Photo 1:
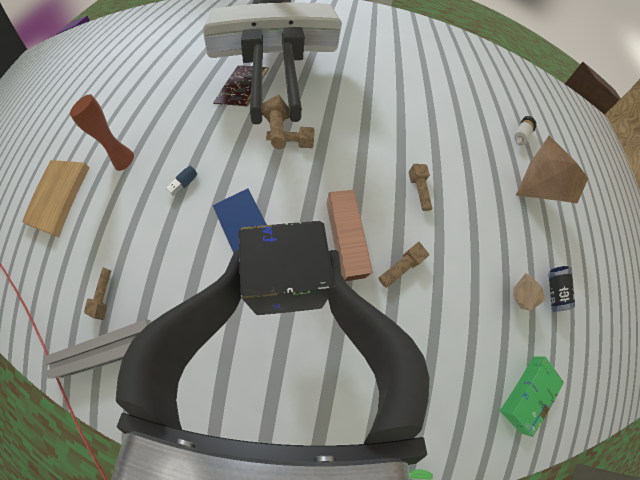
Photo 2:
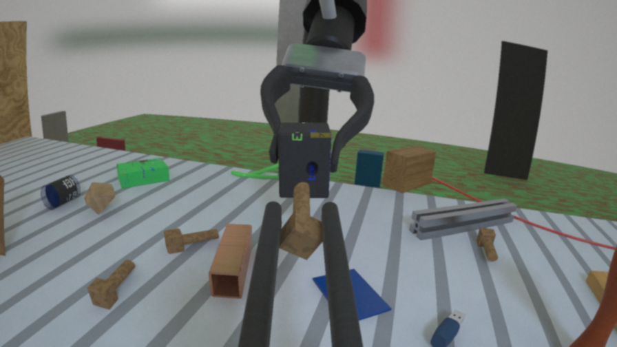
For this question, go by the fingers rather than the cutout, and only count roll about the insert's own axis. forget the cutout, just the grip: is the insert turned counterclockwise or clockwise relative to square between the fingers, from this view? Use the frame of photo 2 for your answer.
clockwise
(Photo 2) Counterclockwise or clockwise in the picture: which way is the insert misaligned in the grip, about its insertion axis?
clockwise
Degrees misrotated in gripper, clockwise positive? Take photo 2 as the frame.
+30.6°
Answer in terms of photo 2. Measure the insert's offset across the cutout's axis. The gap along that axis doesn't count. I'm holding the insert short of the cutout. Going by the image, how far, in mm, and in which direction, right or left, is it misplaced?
6.7 mm, left
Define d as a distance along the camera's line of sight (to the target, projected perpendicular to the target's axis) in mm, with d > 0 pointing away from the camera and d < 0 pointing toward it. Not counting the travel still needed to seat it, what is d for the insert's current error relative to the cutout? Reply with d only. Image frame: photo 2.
-11.7
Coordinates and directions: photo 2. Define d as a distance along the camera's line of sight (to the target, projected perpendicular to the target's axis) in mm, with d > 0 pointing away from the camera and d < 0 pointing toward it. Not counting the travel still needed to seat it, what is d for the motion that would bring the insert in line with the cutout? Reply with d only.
11.7
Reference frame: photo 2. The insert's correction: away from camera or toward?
Away from the camera.
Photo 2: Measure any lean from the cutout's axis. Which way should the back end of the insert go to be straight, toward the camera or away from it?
Toward the camera, by 7.2°.
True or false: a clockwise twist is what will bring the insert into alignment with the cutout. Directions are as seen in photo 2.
False
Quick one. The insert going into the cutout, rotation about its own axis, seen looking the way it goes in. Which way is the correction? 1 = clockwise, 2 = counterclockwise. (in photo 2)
2
